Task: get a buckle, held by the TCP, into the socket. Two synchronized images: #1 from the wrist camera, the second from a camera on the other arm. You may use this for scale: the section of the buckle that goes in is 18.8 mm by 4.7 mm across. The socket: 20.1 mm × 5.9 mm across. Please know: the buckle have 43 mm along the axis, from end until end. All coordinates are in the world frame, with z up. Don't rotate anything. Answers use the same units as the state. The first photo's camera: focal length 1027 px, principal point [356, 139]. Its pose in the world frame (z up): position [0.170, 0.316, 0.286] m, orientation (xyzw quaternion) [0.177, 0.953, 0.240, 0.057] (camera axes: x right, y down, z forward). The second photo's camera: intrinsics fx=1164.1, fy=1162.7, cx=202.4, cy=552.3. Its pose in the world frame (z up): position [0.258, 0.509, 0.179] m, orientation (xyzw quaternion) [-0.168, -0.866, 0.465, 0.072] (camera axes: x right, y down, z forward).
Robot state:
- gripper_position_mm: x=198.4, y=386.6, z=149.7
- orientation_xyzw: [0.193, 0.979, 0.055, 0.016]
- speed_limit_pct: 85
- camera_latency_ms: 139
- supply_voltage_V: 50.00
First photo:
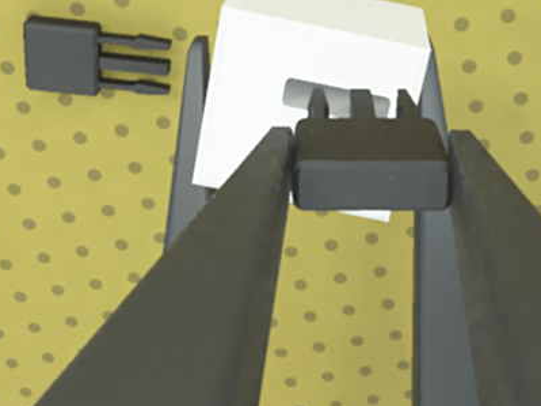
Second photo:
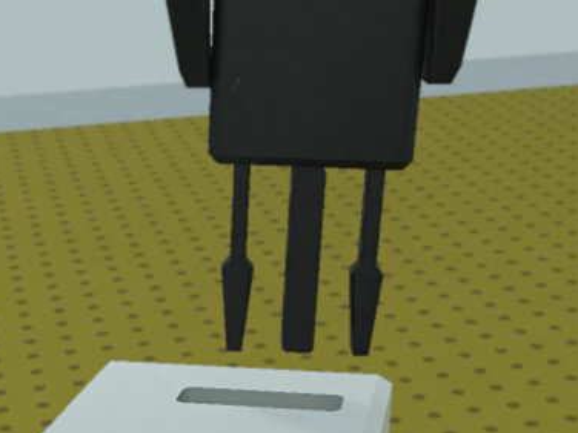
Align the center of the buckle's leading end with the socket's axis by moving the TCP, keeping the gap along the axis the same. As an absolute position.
x=203.3, y=387.0, z=150.0
